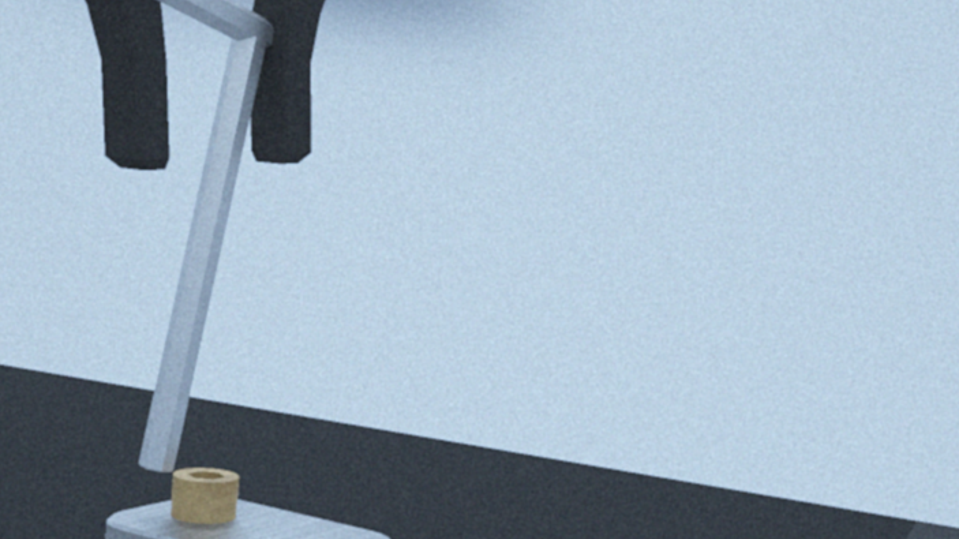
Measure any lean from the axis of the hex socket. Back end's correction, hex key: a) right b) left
b
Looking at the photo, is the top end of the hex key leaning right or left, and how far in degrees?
Right, 8°
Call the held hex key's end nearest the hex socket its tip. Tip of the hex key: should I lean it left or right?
Right.
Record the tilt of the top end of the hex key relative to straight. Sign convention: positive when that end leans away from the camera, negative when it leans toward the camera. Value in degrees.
6°
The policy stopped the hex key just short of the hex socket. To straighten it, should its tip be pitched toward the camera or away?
Its tip should be pitched away from the camera.
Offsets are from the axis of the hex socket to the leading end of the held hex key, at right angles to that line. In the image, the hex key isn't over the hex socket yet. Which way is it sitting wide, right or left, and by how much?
Left, 8.9 mm
